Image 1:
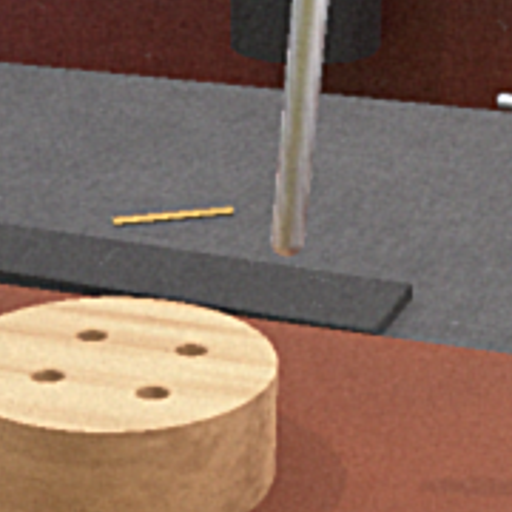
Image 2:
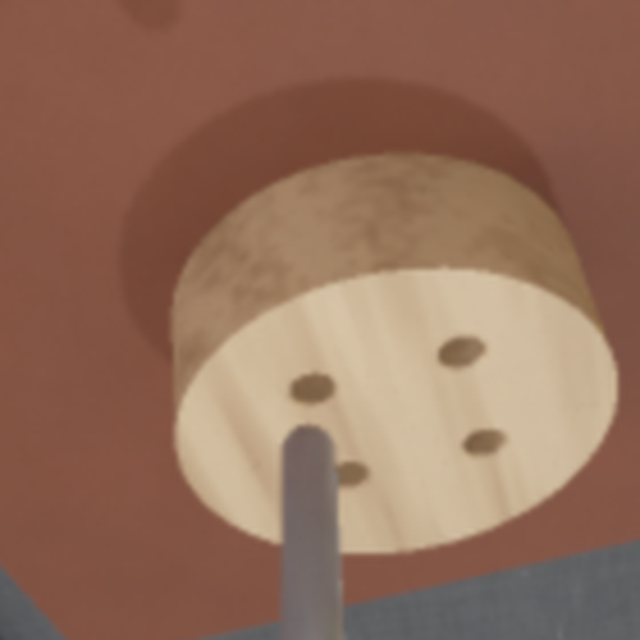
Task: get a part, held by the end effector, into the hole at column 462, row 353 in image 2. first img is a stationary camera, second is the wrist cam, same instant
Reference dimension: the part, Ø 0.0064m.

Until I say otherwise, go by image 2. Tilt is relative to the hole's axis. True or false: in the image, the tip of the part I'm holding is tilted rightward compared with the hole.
True

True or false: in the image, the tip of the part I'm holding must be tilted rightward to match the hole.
False

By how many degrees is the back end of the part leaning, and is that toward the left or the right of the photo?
4°, toward the left.

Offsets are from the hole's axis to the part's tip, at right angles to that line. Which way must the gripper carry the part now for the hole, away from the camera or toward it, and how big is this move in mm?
Away from the camera, 18.1 mm.

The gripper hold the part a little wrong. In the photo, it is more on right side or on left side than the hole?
Left side

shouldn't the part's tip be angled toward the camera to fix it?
yes

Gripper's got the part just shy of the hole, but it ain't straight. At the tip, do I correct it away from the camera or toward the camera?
Toward
